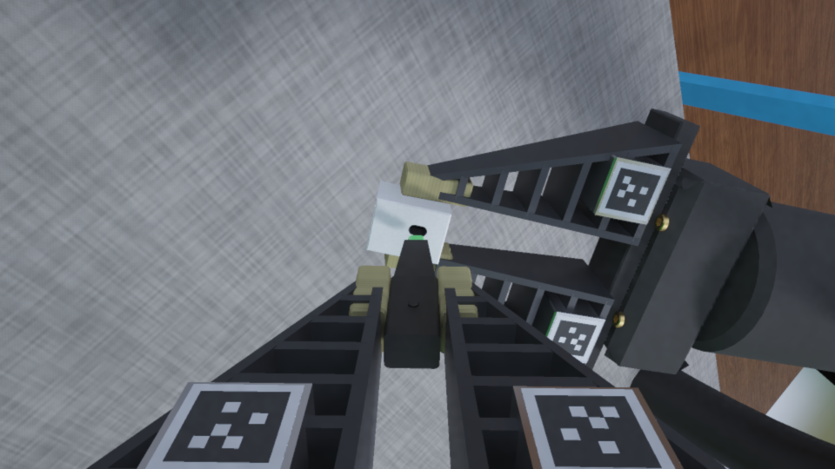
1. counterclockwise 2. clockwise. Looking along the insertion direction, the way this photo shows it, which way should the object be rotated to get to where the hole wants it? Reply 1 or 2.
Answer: 2
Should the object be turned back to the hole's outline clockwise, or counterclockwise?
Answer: clockwise
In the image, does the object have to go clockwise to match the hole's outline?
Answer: Yes.
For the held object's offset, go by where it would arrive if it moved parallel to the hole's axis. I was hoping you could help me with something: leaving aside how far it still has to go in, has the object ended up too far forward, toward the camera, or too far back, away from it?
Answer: back
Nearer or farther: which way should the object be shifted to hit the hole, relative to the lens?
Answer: Nearer
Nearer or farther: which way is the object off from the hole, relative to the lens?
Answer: Farther
